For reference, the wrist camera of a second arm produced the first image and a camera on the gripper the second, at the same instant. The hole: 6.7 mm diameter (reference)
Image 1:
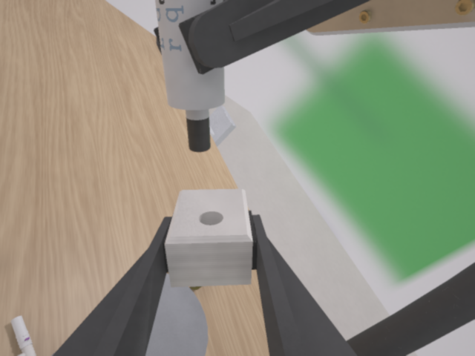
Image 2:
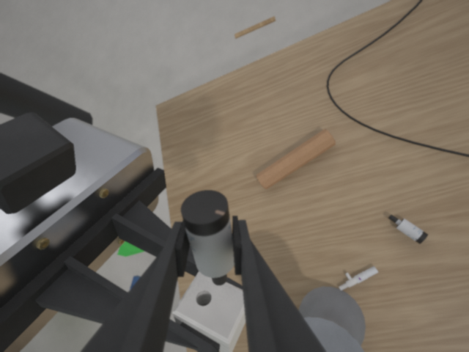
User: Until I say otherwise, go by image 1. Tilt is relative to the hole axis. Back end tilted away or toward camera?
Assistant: toward
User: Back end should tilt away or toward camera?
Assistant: away
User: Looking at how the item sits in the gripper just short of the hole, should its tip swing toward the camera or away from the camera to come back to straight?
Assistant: Its tip should swing 4.3° toward the camera.
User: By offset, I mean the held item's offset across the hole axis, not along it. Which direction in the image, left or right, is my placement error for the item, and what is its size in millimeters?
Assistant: Left, 2.0 mm
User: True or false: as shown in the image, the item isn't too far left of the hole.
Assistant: False
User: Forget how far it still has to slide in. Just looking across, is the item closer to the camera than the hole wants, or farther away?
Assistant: farther away
